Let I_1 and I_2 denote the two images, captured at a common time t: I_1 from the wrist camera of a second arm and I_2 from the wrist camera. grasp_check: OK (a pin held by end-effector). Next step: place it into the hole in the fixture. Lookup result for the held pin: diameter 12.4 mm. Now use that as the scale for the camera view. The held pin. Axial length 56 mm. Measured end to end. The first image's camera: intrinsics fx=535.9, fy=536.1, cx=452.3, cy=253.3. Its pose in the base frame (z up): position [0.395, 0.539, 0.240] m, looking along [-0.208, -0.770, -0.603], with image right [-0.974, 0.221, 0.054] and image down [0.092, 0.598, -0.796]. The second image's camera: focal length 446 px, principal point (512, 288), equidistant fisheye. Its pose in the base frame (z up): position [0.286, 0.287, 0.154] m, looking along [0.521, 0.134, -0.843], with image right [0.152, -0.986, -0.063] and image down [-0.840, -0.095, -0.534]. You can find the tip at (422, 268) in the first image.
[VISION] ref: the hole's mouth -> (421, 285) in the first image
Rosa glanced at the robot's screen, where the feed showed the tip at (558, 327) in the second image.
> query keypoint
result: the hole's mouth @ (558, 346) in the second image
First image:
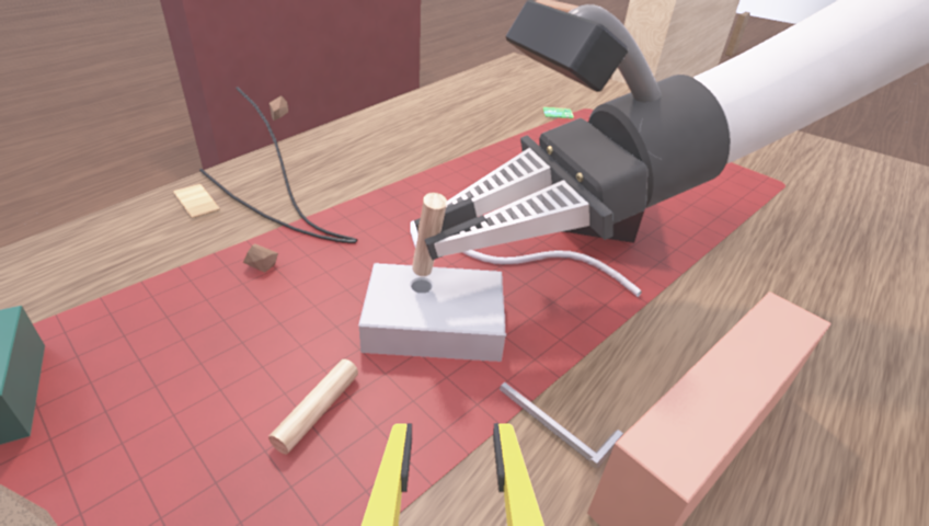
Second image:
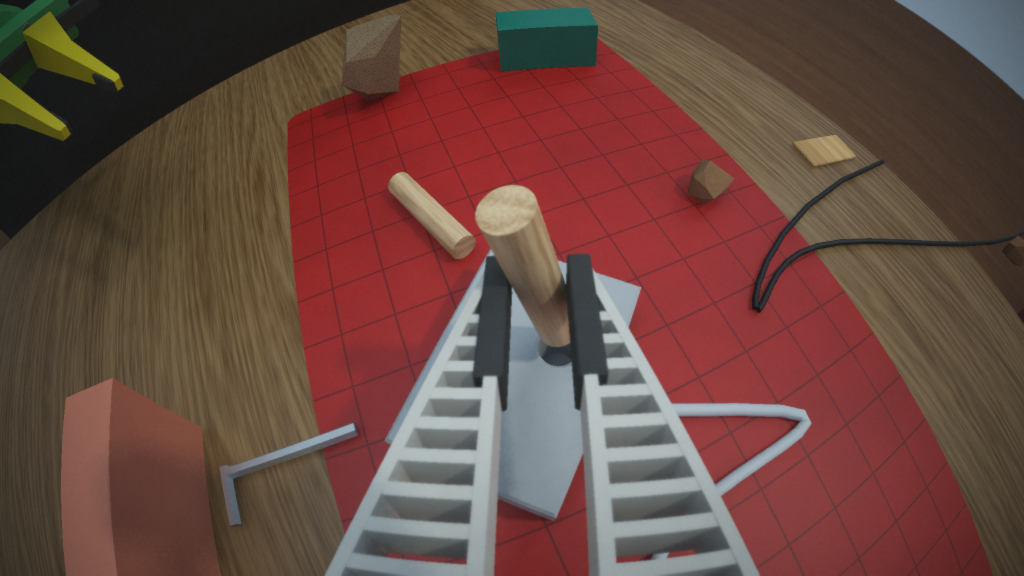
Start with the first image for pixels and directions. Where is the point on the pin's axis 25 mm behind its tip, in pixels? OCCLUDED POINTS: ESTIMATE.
(427, 240)

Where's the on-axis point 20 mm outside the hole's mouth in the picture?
(422, 259)

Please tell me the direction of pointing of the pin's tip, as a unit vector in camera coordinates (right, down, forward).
[-0.17, 0.67, 0.73]

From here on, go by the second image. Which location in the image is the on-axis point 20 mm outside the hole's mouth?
(560, 316)

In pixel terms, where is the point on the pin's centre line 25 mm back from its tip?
(540, 286)

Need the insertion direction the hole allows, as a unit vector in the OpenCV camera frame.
[0.06, 0.53, 0.84]

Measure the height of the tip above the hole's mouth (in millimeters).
13.2

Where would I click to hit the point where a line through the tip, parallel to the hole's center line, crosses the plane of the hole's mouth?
(557, 346)

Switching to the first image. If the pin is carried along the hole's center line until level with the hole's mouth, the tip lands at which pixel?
(421, 285)

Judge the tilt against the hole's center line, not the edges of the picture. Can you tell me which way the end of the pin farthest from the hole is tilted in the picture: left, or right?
Right

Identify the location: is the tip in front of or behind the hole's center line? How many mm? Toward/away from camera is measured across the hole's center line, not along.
0.3 mm in front

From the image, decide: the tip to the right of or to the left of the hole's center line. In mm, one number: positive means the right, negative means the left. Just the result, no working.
0.1

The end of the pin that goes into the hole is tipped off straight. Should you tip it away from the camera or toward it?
toward

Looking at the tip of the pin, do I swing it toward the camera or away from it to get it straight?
Toward
